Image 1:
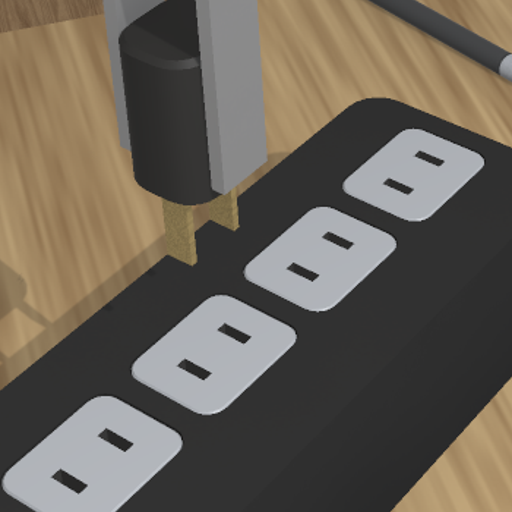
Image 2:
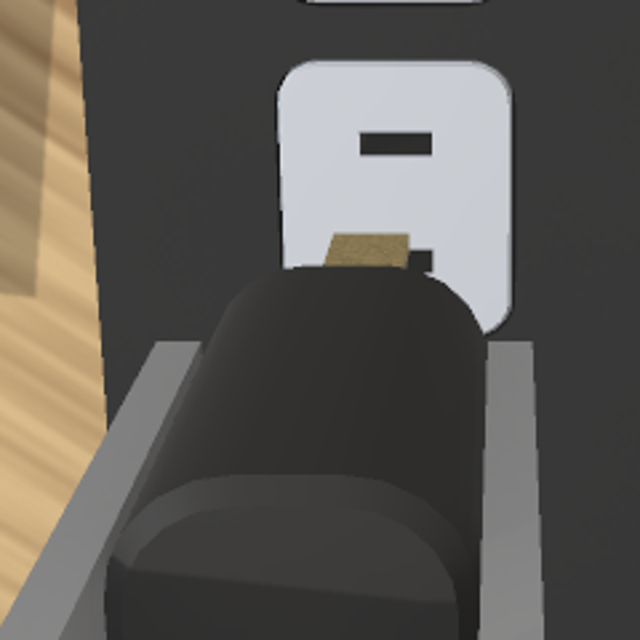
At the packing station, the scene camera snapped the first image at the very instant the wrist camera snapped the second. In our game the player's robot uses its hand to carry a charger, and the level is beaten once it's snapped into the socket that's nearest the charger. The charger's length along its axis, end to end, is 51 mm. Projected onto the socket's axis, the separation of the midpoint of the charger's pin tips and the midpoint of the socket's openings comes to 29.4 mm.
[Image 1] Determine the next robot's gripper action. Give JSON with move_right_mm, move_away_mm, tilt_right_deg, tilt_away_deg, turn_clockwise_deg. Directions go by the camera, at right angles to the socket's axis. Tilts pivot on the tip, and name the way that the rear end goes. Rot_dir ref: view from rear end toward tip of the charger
{"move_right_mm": 0.2, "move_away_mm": 0.0, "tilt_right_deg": 0, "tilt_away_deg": 0, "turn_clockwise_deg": 0}

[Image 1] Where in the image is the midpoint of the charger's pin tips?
(203, 241)

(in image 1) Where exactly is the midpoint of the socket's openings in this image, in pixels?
(214, 351)

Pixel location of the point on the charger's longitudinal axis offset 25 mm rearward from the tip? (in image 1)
(194, 140)

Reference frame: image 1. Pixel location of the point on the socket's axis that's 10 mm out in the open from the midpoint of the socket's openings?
(211, 315)

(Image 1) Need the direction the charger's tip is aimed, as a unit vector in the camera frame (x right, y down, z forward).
[0.00, 0.85, 0.53]

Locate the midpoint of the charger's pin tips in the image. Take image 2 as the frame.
(373, 310)

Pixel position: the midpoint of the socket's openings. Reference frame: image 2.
(396, 203)

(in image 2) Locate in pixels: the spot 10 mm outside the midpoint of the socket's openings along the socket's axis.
(389, 235)

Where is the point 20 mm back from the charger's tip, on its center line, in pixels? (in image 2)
(350, 416)

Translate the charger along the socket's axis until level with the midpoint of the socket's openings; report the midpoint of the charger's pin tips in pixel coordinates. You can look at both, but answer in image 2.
(397, 201)

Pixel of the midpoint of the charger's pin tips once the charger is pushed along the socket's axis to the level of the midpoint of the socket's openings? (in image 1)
(213, 351)
